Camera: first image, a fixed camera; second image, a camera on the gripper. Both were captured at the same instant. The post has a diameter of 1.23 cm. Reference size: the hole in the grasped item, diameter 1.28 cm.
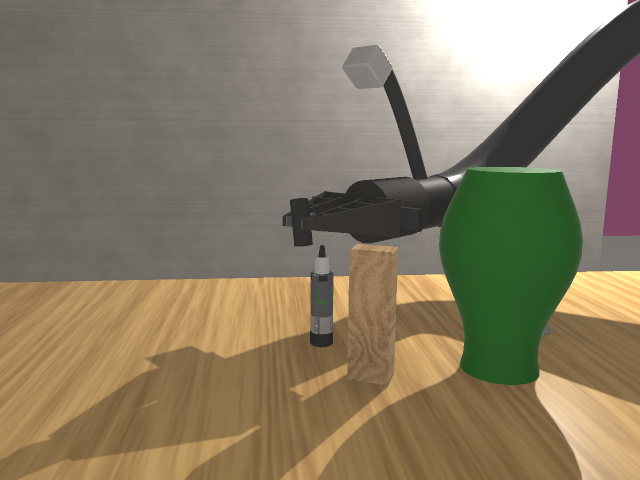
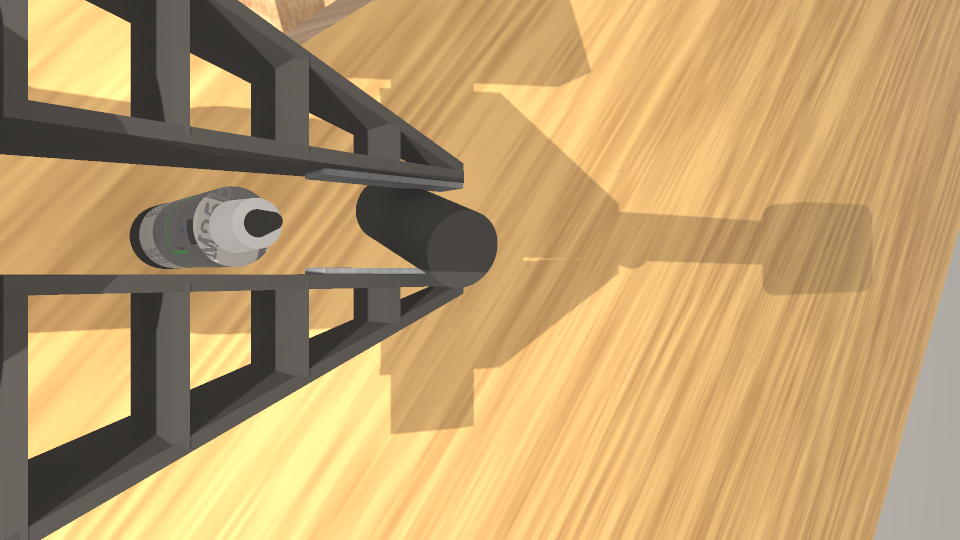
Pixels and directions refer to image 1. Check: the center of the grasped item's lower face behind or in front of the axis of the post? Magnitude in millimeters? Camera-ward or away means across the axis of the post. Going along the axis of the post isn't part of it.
19.7 mm in front
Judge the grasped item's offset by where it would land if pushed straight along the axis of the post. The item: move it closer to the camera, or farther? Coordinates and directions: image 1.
Farther
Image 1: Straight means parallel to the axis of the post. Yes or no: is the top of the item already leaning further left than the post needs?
yes
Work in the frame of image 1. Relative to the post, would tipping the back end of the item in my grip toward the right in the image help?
Yes
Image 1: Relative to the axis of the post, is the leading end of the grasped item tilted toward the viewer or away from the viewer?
toward
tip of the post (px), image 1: (322, 245)
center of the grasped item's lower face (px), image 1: (303, 245)
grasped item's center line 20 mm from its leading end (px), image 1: (301, 220)
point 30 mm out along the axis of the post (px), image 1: (322, 209)
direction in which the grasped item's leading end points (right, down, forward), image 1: [0.10, 0.99, -0.10]
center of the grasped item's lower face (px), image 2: (386, 208)
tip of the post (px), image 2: (274, 220)
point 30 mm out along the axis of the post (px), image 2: (343, 210)
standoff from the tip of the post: 4.3 mm
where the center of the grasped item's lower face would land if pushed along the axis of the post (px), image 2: (376, 210)
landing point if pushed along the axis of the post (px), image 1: (303, 250)
